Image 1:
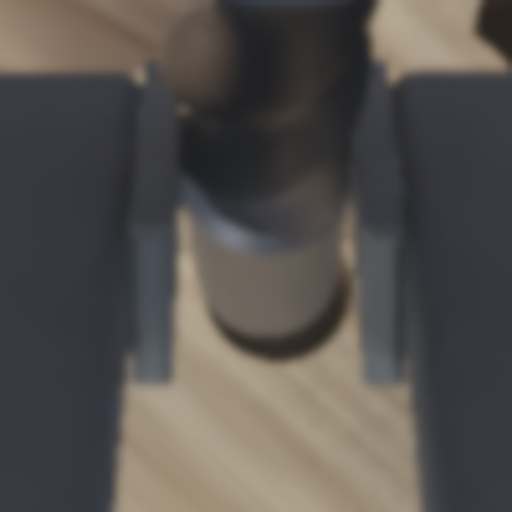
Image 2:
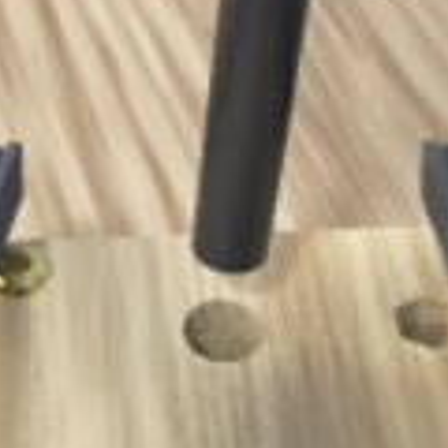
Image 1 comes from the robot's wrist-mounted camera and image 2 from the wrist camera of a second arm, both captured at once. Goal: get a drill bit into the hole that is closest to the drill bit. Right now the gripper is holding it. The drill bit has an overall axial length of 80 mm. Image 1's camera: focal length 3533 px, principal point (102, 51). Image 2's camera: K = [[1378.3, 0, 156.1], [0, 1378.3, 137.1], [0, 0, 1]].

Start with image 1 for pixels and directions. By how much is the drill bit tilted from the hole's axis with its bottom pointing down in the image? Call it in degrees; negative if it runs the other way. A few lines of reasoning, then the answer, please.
Bottom at (266, 265)
50 mm back along its center line: (266, 109)
If it were straight, that would be at (267, 181)
The difference has a component of 72.4 px up in the image
At about 25.92 px/mm, that's 72.4 / 25.92 = 2.8 mm
Its top leans asin(2.8 / 50) = 3° that way, so its bottom points down in the image
So: 3
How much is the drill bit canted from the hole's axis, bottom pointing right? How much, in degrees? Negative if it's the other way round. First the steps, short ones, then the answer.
Bottom at (266, 265)
50 mm back along its center line: (266, 109)
If it were straight, that would be at (267, 181)
The difference has a component of 1.2 px left
At about 26.07 px/mm, that's 1.2 / 26.07 = 0.0 mm
Its top leans asin(0.0 / 50) = 0° that way
So: 0
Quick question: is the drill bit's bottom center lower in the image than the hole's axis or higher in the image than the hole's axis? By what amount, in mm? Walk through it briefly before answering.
Bottom at (266, 265), hole at (277, 288)
Gap along the axis ≈ 10.5 mm
Pushed straight in, it lands at (266, 277)
Its miss has a component of 10.4 px up in the image
Scale that way ≈ 18.09 px/mm
Offset = 10.4 / 18.09 = 0.6 mm
So: 0.6 mm higher
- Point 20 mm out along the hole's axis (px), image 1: (279, 264)
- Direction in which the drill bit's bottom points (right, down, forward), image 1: [0.05, 0.18, 0.98]
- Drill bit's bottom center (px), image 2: (229, 252)
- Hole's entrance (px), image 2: (223, 330)
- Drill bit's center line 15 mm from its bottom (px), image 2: (245, 131)
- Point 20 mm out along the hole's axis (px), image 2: (237, 187)
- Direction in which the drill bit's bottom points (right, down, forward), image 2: [-0.07, 0.77, 0.63]
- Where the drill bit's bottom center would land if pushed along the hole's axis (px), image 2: (222, 323)
